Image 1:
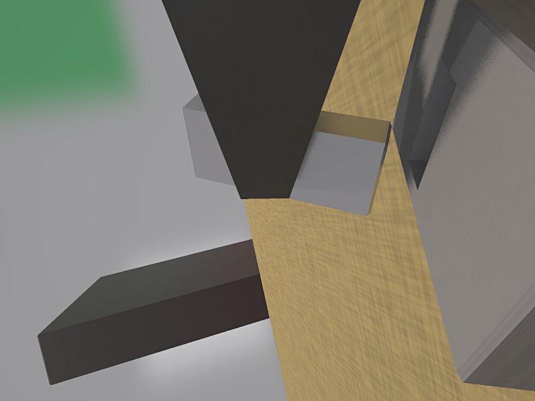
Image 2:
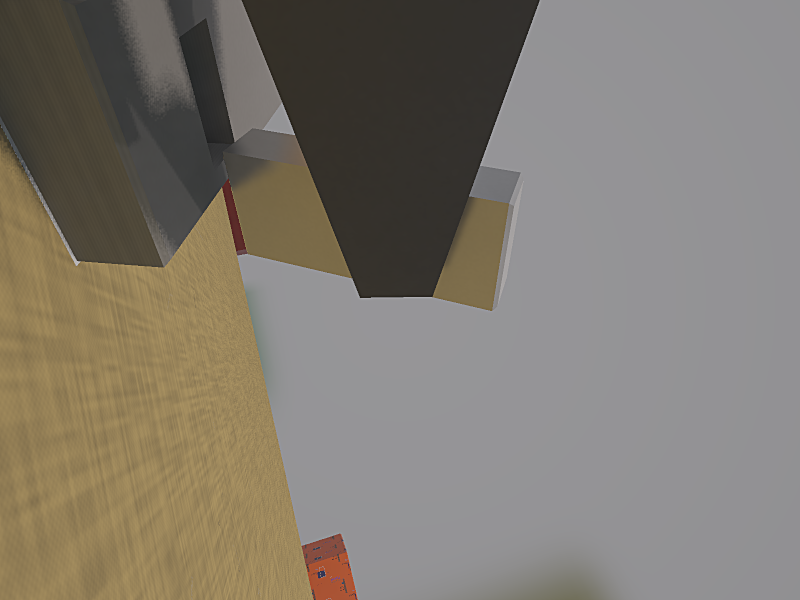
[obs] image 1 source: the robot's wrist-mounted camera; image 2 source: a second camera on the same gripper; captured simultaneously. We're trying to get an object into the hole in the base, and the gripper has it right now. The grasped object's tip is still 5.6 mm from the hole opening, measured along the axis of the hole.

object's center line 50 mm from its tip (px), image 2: (499, 243)
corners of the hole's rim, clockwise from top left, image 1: (440, 58), (456, 84), (417, 190), (408, 159)

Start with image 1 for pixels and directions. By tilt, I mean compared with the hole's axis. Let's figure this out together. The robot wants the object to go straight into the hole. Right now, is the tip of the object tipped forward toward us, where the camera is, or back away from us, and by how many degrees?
Forward toward us, 11 degrees.

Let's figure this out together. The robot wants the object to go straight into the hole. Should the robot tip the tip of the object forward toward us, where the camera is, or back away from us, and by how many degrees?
Back away from us, 11 degrees.
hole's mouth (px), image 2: (210, 97)
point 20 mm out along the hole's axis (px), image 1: (329, 123)
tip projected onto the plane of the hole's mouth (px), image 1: (403, 173)
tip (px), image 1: (380, 171)
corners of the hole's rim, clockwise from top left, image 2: (178, 37), (206, 17), (235, 144), (214, 171)

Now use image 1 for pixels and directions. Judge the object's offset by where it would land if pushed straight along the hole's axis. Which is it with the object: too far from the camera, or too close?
Too far from the camera, 13.9 mm.

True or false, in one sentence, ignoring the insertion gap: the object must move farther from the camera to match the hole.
False, it must not move farther from the camera.
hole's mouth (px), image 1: (428, 128)
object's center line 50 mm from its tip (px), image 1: (201, 136)
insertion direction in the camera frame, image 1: [0.99, 0.08, -0.09]
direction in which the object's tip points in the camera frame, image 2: [-0.94, -0.22, 0.25]
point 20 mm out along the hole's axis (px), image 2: (316, 102)
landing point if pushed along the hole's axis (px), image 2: (219, 191)
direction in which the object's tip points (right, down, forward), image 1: [0.94, 0.22, -0.25]

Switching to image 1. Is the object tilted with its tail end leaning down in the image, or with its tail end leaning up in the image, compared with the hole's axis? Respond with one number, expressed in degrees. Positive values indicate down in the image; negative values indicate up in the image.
-7
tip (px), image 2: (246, 193)

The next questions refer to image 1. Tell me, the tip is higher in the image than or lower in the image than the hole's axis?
lower

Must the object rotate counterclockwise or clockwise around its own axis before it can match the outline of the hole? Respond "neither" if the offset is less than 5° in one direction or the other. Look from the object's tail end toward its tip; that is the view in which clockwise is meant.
neither

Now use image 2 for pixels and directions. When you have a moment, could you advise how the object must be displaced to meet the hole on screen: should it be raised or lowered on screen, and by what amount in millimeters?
Raised, 17.1 mm
